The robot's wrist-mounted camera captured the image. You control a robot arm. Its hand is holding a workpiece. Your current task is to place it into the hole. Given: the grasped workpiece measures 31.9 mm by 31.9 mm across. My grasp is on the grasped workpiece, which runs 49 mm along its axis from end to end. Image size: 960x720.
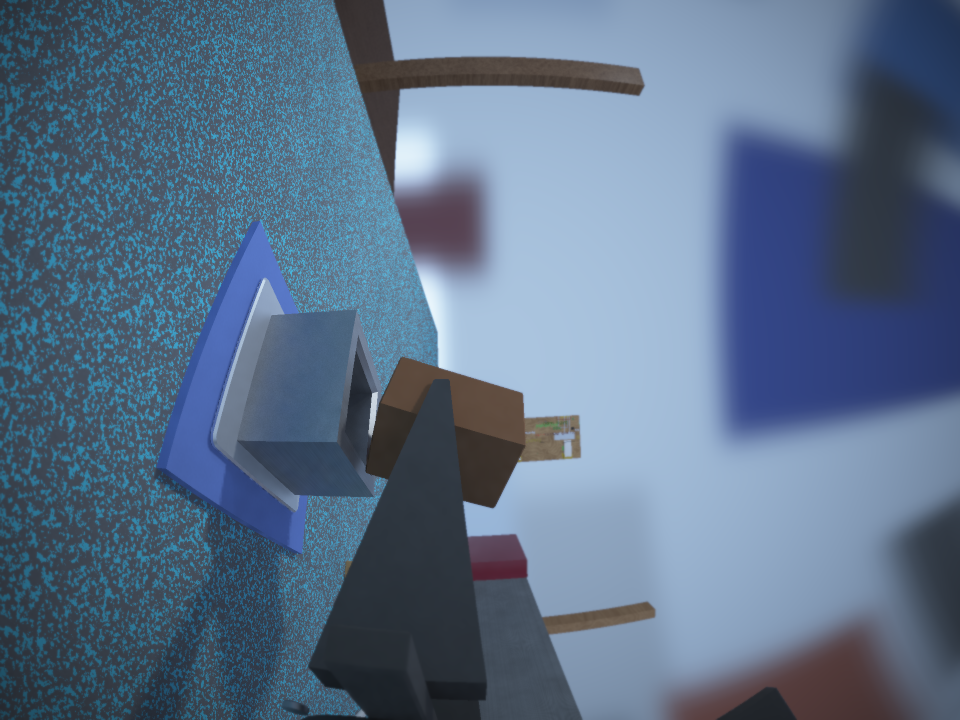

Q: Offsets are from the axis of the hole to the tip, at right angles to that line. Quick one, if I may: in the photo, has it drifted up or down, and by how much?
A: Down, 1.7 mm
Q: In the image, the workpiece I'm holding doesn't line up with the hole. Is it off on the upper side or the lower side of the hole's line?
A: lower
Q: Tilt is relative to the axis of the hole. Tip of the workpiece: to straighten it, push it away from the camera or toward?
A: Away
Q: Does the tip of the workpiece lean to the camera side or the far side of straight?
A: It leans to the camera side, by 6°.
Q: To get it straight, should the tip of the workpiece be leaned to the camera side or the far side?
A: Lean it 6° to the far side.
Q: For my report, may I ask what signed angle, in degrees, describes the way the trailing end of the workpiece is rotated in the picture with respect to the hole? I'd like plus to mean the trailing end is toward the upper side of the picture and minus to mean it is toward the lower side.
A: -19°
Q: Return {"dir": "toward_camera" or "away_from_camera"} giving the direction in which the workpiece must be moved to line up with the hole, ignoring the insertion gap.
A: {"dir": "away_from_camera"}
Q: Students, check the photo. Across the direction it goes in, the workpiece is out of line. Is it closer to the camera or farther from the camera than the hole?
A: Closer
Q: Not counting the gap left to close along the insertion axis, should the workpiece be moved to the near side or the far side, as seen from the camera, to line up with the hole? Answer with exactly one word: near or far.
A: far
